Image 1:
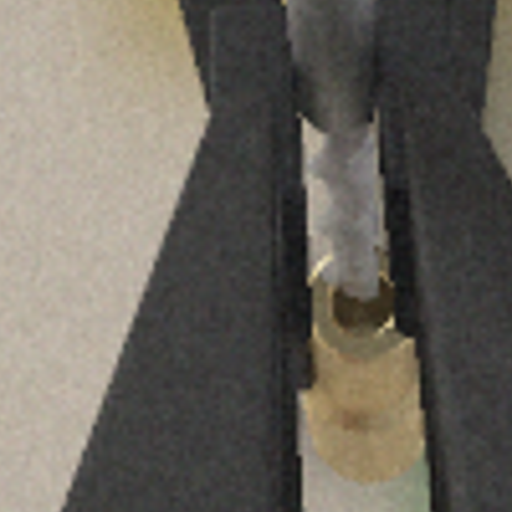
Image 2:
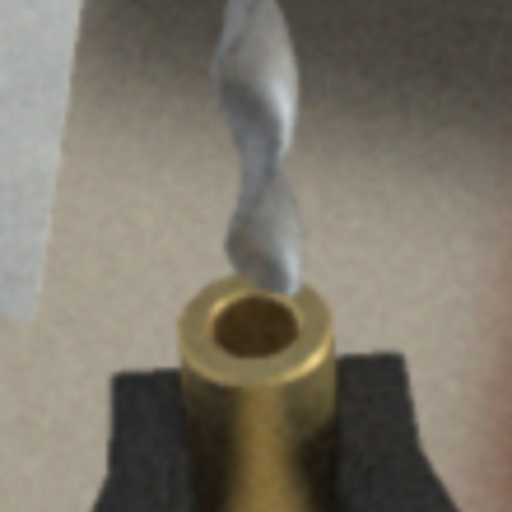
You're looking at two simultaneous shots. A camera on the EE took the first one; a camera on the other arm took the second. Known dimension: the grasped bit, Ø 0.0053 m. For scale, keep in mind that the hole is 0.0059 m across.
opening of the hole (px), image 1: (362, 301)
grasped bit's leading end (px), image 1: (350, 279)
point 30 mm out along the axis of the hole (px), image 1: (356, 190)
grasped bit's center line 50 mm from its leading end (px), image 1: (333, 50)
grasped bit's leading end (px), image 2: (266, 276)
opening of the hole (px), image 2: (254, 323)
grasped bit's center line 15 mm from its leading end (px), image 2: (254, 96)
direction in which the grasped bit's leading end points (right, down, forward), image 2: [0.06, 0.75, 0.66]
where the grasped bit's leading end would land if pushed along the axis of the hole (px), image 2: (269, 329)
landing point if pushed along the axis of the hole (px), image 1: (351, 296)
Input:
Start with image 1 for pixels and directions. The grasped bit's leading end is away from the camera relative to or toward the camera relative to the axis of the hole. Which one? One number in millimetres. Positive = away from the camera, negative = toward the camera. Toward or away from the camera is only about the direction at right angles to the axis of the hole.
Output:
1
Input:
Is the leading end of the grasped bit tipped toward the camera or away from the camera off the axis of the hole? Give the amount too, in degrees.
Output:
0°
